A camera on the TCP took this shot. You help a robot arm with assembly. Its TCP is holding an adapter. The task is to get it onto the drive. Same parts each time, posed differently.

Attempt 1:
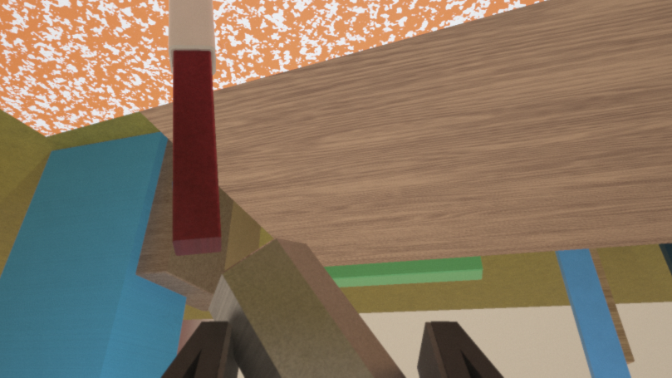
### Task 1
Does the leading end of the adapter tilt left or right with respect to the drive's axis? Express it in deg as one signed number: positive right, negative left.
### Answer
-24
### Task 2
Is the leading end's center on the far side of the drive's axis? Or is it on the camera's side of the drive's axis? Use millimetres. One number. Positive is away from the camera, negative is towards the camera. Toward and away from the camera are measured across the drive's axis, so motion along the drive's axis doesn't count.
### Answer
-5.0
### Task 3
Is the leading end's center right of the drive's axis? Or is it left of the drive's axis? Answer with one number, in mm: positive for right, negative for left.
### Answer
11.5
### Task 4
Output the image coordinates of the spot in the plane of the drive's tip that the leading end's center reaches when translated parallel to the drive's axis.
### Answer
(254, 232)
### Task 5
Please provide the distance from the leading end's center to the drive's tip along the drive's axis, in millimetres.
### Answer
8.4

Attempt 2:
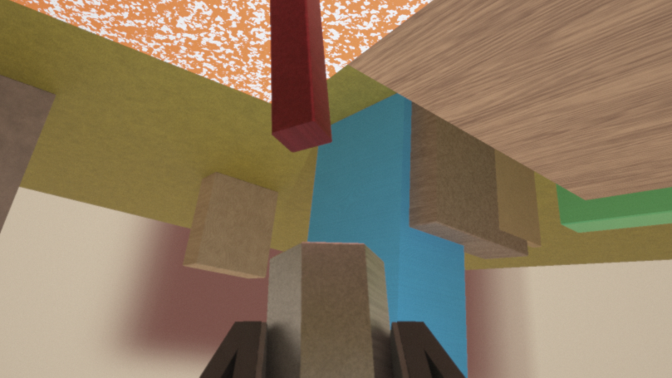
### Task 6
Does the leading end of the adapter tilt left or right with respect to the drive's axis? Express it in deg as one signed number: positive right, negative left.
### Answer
3
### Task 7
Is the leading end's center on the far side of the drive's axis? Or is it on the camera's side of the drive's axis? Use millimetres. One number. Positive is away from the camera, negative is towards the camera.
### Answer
7.8
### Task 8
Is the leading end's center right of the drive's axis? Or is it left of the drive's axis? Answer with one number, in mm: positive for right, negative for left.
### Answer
3.4
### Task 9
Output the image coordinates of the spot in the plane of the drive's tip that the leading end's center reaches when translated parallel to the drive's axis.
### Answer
(319, 154)
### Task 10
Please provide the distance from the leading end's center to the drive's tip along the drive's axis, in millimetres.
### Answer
22.7

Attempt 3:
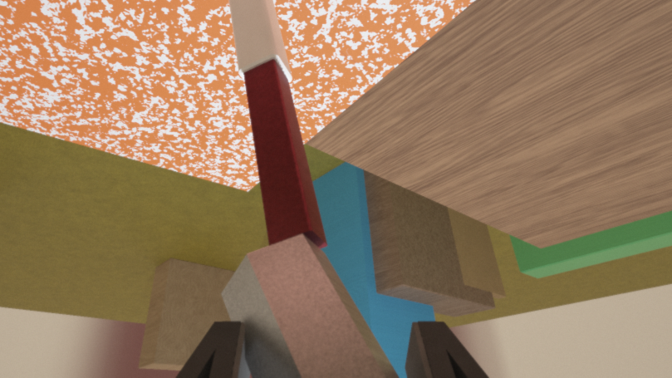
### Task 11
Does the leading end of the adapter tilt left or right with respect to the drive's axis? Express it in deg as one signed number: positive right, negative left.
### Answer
-16
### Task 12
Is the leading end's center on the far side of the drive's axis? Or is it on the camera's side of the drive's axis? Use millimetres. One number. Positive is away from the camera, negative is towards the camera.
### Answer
0.4
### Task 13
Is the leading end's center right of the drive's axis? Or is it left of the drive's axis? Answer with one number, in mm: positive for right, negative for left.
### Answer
-5.7
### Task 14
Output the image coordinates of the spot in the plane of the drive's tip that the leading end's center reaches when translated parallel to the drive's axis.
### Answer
(271, 252)
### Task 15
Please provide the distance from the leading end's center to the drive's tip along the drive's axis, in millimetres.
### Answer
4.1

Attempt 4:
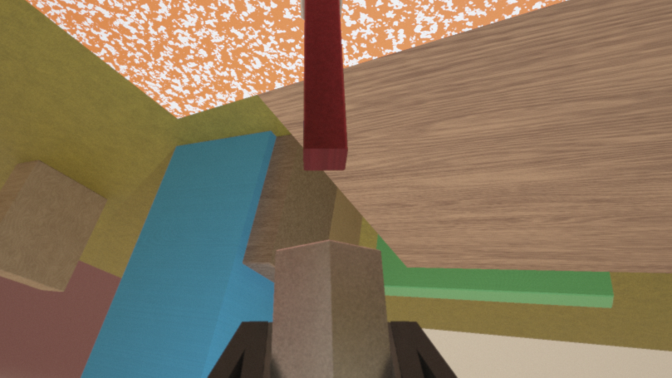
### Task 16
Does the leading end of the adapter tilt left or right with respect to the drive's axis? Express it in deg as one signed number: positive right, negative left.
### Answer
0
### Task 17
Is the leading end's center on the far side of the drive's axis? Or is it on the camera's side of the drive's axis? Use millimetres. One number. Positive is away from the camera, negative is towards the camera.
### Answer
0.0
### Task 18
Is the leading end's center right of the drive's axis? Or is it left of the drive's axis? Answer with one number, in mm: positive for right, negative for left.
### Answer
0.0
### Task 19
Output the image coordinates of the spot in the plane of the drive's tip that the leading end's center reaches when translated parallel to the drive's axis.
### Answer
(324, 160)
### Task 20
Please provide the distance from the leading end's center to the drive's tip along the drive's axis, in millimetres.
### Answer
22.1

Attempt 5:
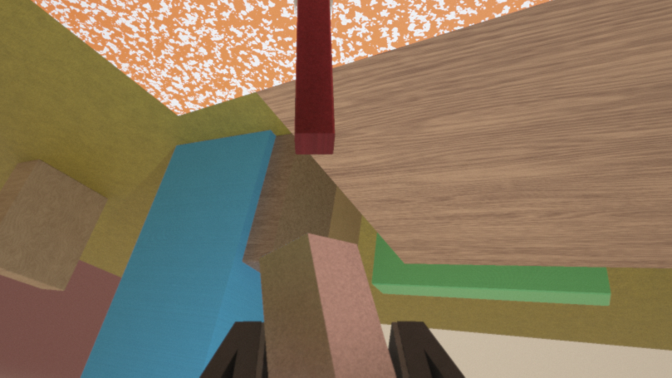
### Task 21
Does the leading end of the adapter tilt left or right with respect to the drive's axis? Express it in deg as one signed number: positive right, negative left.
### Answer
-9
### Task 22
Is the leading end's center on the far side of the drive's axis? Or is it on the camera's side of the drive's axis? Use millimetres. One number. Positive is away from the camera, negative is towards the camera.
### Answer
-1.0
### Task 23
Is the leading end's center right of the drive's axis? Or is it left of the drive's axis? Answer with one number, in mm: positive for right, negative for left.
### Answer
-1.3
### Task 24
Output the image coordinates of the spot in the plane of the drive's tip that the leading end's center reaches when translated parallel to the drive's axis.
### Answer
(308, 142)
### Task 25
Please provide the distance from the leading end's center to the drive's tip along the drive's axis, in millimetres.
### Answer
29.9

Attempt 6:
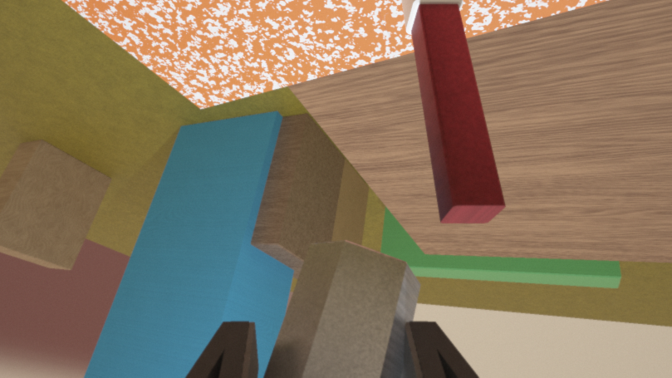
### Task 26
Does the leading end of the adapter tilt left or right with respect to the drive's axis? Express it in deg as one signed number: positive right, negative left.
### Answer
18
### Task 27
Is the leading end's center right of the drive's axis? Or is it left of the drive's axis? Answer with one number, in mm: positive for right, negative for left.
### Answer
-20.5
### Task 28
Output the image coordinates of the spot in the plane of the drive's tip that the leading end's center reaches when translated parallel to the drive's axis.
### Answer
(362, 223)
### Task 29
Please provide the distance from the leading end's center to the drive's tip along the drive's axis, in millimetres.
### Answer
7.7

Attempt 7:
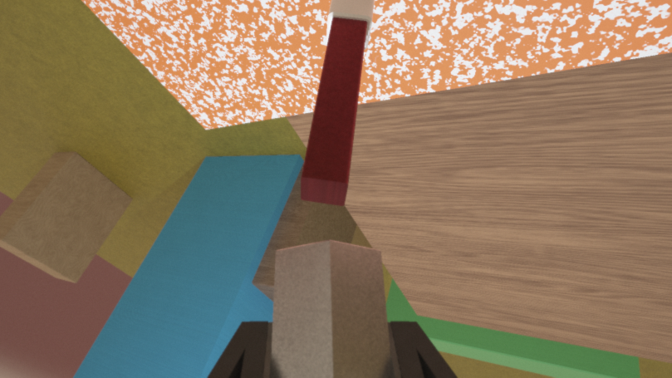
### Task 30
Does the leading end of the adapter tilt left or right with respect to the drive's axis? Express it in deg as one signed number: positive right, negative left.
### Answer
-9
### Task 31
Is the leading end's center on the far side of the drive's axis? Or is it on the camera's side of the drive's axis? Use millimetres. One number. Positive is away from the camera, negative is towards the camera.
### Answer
2.5
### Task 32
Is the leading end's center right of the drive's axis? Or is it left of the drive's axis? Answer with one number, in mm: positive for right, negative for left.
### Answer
2.7
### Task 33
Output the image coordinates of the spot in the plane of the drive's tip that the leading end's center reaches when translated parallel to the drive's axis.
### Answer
(335, 199)
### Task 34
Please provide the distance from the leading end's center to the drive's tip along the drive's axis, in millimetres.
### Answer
13.1

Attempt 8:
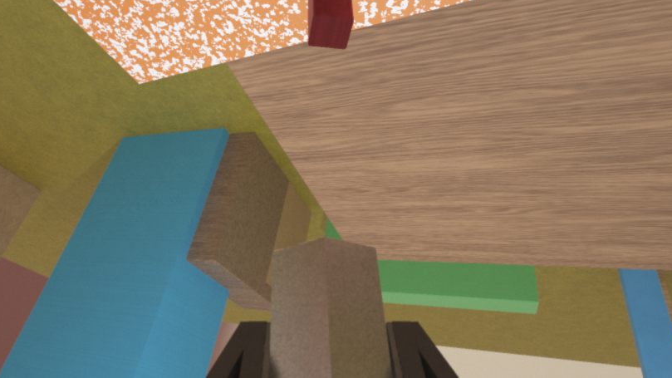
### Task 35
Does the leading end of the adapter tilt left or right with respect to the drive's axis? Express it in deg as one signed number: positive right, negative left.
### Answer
-1
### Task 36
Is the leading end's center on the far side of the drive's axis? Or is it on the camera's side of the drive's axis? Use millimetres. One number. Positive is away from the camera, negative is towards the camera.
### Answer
12.3
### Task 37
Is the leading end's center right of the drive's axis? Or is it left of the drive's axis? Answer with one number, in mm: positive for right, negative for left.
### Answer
-3.1
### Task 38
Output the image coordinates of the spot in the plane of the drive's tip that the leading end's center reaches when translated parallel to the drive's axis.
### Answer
(319, 70)
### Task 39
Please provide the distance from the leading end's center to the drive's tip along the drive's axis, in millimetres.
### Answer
50.5
